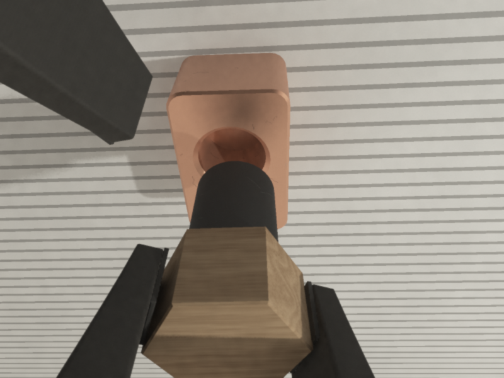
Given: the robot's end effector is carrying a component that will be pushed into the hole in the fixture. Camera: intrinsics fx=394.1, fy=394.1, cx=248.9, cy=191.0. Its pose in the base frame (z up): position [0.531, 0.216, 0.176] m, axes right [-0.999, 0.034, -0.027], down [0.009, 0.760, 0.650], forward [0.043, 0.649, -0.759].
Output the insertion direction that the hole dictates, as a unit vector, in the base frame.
[0.00, 0.00, -1.00]

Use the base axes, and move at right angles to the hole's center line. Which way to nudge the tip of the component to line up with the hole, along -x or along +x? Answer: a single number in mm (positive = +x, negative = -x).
3.4

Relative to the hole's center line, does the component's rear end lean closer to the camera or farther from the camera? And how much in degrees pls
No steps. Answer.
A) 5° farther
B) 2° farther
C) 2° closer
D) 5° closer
D

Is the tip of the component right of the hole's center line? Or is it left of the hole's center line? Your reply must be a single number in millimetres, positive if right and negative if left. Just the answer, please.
2.9

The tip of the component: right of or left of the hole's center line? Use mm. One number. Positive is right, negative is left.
2.9

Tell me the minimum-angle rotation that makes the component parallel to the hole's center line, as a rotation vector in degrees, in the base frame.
[-5, 1, 0]

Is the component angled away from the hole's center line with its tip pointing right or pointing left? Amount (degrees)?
left, 1°

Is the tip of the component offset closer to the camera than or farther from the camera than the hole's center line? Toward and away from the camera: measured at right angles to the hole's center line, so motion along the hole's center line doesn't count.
closer

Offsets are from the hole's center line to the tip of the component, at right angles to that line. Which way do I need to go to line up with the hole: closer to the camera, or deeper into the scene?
Deeper into the scene.

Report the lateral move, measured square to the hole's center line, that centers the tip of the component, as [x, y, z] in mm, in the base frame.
[3.4, 3.8, 0.0]

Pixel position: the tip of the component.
(235, 194)

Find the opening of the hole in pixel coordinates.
(231, 160)

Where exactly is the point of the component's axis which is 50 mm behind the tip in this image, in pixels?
(229, 300)

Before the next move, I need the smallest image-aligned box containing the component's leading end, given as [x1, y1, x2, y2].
[197, 161, 274, 223]

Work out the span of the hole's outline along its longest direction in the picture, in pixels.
68 px

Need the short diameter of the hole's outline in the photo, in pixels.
55 px

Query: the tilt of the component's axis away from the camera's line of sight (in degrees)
36°

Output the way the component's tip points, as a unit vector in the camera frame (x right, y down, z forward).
[0.01, -0.58, 0.82]

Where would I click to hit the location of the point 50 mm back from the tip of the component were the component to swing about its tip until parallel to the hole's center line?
(226, 311)

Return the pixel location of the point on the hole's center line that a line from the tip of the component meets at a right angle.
(227, 201)

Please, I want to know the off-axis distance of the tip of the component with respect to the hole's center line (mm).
5.1 mm
